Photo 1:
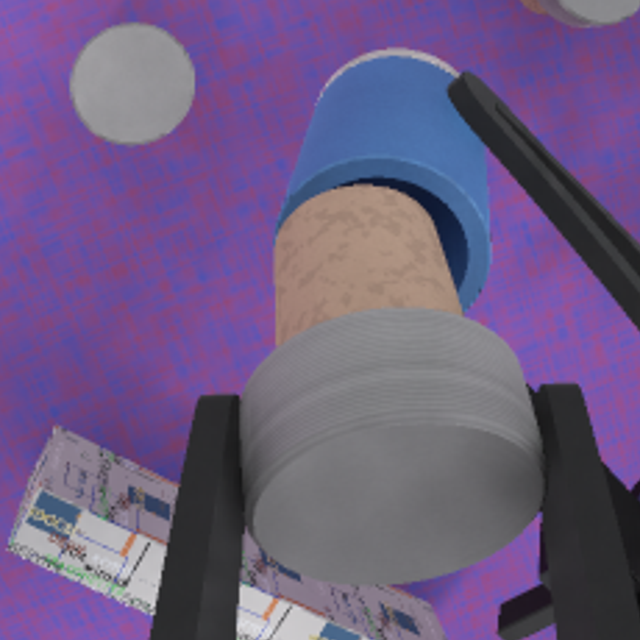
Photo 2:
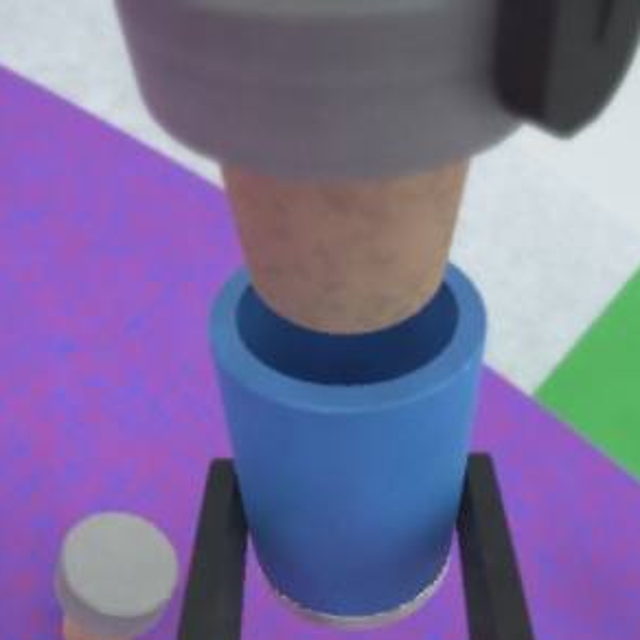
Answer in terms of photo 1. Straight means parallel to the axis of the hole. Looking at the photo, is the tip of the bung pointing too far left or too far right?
It's pointing too far left.

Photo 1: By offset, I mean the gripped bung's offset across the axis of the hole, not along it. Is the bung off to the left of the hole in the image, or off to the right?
It's off to the left.

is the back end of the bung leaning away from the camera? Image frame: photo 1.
yes

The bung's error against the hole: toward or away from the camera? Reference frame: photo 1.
Toward

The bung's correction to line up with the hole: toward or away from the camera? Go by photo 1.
Away
